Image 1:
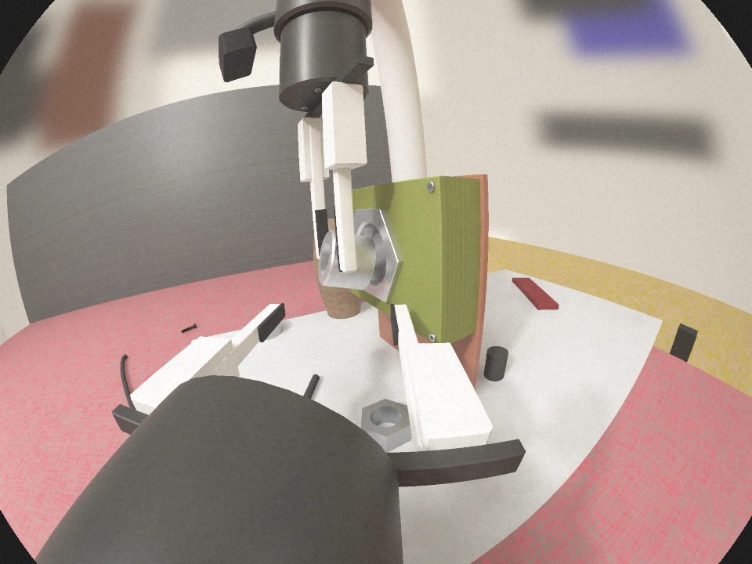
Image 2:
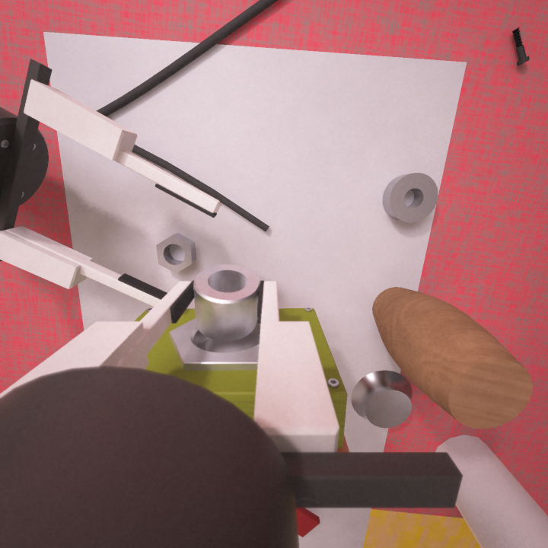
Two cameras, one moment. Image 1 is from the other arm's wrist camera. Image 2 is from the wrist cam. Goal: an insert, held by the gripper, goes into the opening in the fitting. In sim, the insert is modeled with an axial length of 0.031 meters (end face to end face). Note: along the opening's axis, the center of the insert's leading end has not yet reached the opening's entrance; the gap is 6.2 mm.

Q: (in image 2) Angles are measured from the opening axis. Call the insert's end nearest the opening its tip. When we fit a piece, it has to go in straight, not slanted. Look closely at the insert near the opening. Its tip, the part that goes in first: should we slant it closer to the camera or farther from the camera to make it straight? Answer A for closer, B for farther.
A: A

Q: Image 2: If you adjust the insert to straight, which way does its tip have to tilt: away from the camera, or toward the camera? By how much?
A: Toward the camera, 17.5 degrees

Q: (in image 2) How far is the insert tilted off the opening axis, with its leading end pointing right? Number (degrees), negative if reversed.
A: -3.0

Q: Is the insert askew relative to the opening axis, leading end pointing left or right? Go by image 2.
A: left

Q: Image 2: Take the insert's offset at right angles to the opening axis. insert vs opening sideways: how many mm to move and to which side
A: 1.5 mm, right

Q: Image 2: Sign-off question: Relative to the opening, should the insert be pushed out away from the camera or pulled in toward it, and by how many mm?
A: In toward the camera, 6.3 mm

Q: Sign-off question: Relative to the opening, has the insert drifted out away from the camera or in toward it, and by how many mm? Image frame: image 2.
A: Out away from the camera, 6.3 mm
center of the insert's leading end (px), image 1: (364, 263)
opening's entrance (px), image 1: (369, 253)
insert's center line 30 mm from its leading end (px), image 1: (325, 257)
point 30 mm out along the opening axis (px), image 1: (332, 260)
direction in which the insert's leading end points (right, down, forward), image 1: [0.90, 0.10, 0.43]
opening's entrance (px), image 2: (229, 331)
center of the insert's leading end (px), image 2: (226, 318)
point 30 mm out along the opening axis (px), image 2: (227, 287)
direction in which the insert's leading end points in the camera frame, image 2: [-0.10, 0.84, 0.53]
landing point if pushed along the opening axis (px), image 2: (227, 327)
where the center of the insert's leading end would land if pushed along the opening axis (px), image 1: (371, 261)
